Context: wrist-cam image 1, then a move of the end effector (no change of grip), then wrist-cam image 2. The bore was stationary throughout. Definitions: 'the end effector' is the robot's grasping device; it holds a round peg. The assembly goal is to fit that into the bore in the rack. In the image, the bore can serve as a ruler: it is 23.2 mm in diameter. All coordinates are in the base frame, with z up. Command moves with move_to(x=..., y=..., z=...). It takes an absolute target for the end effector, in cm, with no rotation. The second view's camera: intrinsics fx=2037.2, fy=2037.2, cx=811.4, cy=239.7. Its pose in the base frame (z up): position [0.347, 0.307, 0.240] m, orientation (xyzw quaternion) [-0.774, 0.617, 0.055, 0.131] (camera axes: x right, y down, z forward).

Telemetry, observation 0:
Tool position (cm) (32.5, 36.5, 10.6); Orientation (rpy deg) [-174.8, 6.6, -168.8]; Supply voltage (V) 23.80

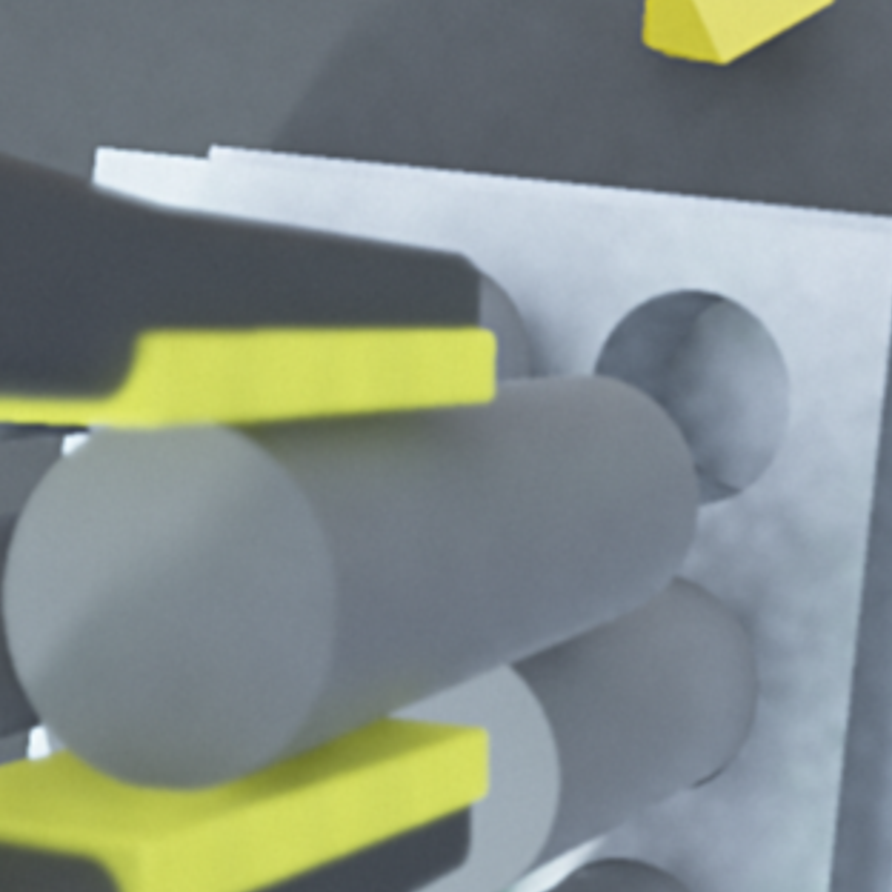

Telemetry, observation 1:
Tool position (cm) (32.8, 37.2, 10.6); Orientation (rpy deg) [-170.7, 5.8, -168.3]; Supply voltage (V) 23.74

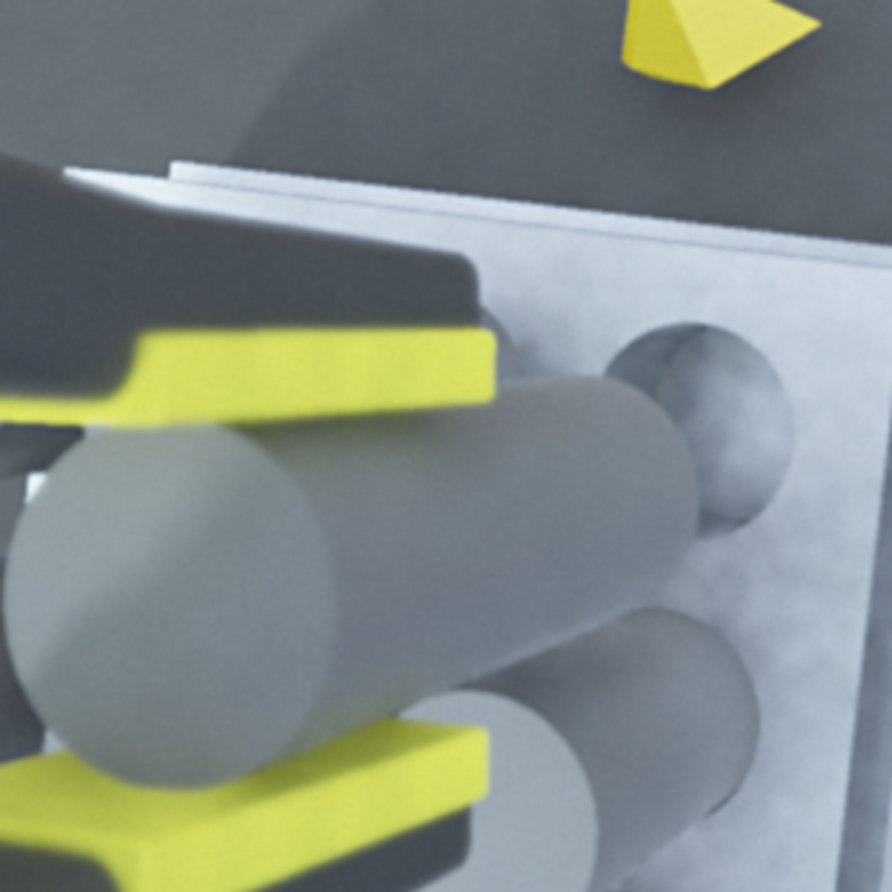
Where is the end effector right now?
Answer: (32.8, 37.2, 10.6)
